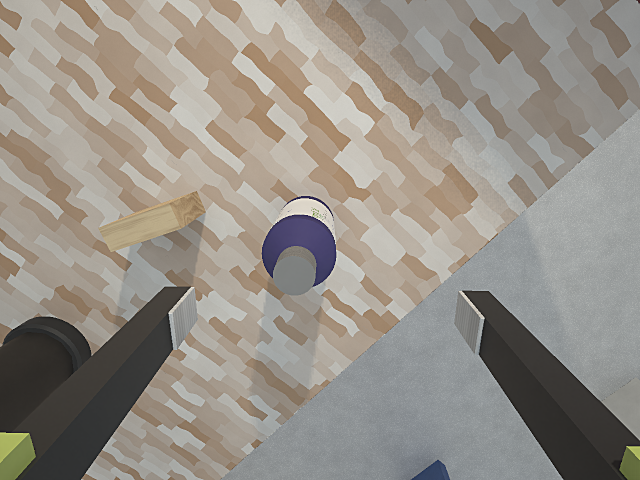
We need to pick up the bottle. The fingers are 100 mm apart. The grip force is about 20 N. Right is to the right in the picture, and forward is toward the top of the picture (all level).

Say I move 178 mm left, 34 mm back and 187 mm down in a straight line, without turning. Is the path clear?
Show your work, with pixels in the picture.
Path of the gripper's tip: [325, 305] to [133, 243]
Height above the table: 234 mm to 47 mm
After 130 mm, a finger hits the bottle at [273, 272].
Answer: No.
